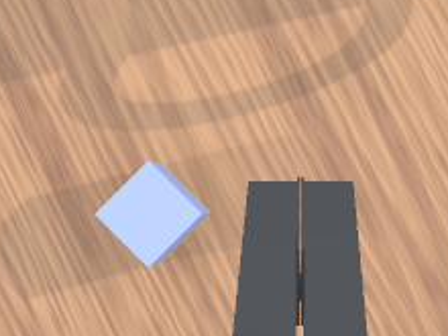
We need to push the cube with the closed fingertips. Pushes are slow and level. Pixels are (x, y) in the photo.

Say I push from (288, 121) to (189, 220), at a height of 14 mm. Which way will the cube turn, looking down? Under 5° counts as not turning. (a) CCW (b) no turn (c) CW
c
